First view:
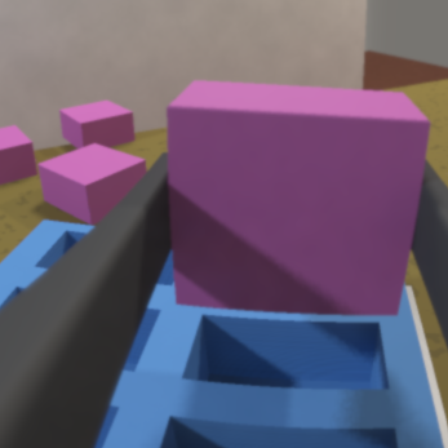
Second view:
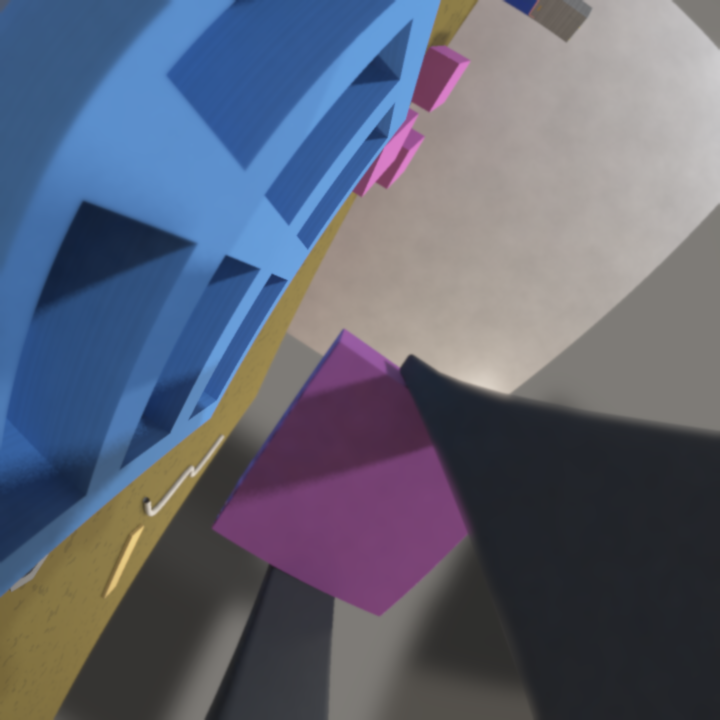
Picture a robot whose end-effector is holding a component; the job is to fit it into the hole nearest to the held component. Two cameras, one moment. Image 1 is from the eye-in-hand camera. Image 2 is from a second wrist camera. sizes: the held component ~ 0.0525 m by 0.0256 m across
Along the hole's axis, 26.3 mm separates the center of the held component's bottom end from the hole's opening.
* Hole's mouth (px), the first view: (287, 351)
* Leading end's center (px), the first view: (287, 283)
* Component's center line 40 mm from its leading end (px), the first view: (296, 135)
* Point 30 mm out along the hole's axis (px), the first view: (288, 268)
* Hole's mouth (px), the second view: (188, 363)
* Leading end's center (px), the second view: (277, 425)
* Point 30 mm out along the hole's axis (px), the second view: (291, 432)
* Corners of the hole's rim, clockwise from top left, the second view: (225, 254), (261, 268), (170, 433), (119, 470)
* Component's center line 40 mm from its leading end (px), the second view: (412, 510)
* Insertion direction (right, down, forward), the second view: [-0.84, -0.54, -0.09]
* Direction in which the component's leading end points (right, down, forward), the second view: [-0.81, -0.57, -0.11]
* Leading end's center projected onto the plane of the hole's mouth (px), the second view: (185, 364)
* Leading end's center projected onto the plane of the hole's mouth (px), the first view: (287, 355)
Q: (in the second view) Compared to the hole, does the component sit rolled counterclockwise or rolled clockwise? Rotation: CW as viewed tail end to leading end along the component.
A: Counterclockwise
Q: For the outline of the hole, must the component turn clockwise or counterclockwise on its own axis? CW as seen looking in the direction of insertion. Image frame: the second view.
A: Clockwise
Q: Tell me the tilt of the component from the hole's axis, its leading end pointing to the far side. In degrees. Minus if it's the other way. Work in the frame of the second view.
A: -2
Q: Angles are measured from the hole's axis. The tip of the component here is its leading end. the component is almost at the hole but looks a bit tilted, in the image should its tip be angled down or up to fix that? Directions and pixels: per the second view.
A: its tip should be angled down.
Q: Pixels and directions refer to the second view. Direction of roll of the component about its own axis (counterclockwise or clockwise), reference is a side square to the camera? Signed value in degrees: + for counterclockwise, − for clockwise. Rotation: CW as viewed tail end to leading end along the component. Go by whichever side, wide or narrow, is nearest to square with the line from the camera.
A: 23
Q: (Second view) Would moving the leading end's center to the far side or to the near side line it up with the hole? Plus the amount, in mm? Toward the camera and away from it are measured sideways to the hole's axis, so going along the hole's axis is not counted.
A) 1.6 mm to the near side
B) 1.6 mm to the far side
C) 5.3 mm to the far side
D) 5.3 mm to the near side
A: B
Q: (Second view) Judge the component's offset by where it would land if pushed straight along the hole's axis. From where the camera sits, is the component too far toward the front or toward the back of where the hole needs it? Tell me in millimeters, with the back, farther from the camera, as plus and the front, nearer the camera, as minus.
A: -1.6 mm
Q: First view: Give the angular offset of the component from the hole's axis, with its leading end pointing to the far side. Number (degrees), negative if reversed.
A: -1
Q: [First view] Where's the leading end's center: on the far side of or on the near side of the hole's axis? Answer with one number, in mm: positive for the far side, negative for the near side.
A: -1.6
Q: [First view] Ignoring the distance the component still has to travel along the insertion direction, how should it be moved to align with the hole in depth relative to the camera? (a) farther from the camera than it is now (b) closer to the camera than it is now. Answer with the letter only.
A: a
